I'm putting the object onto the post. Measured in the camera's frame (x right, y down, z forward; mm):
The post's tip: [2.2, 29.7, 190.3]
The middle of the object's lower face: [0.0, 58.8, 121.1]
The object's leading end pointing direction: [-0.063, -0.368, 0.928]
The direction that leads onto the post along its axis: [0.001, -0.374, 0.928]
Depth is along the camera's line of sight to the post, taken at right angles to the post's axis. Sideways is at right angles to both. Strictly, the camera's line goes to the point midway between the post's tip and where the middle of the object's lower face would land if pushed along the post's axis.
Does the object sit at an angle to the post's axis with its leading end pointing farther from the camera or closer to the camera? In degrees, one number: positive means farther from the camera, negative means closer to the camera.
0
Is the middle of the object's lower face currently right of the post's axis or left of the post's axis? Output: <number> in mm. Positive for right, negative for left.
-2.1
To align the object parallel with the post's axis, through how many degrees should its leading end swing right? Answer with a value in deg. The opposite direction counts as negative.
4
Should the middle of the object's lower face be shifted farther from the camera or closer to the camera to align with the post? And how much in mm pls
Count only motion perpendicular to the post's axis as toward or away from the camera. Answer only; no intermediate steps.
1.1 mm closer
